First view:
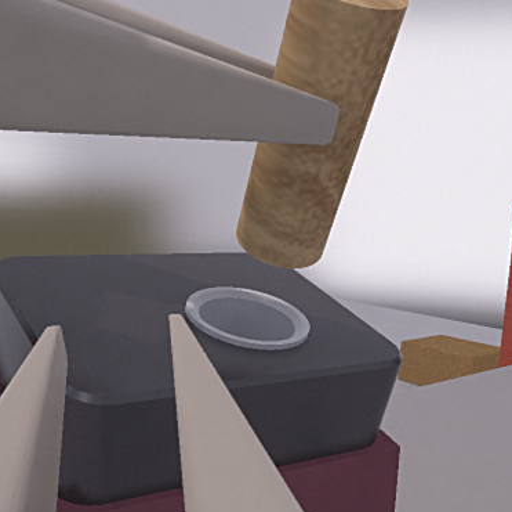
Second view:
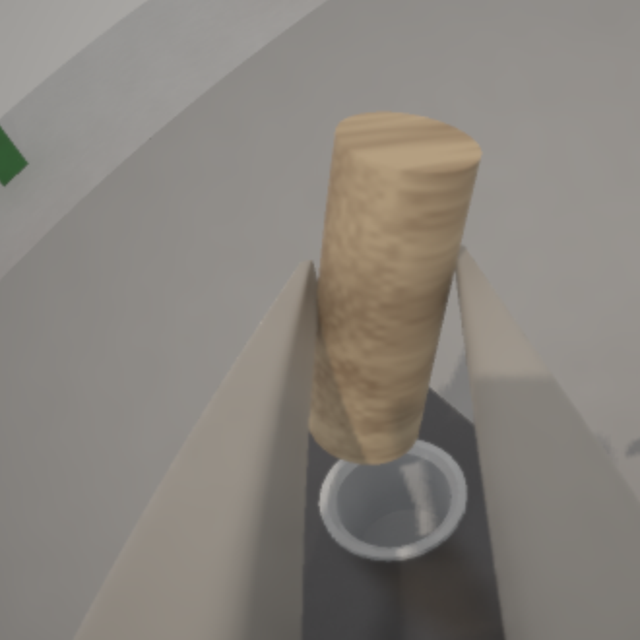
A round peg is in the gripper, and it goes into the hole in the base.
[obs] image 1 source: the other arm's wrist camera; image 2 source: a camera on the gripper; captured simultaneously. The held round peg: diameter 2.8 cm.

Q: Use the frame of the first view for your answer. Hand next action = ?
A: Tilt the round peg's tail end 2° left and 15° to the far side, pivoting on its leading end. Shift the round peg 4.5 mm left and 3.6 mm to the near side. Then slide it straight in.

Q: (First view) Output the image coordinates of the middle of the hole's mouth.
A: (248, 313)

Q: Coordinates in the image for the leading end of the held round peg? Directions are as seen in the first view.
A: (279, 240)

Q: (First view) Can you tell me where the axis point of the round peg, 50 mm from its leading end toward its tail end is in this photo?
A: (324, 87)

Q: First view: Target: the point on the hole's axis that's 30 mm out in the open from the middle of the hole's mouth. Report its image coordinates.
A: (268, 225)

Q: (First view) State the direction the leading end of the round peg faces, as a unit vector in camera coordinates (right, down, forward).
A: [-0.20, 0.73, 0.66]

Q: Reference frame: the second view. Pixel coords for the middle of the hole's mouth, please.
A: (392, 493)

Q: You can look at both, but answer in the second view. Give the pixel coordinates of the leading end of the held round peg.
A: (363, 422)

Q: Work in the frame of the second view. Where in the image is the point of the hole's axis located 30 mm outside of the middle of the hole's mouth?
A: (374, 421)

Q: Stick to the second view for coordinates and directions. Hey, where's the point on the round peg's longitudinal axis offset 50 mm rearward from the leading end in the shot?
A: (389, 252)

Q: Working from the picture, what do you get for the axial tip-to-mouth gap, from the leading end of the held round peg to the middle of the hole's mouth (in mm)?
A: 25.1 mm

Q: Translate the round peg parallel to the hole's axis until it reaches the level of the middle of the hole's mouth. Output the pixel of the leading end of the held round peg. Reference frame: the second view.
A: (379, 481)

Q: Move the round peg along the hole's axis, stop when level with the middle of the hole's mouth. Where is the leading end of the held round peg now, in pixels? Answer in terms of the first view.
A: (263, 312)
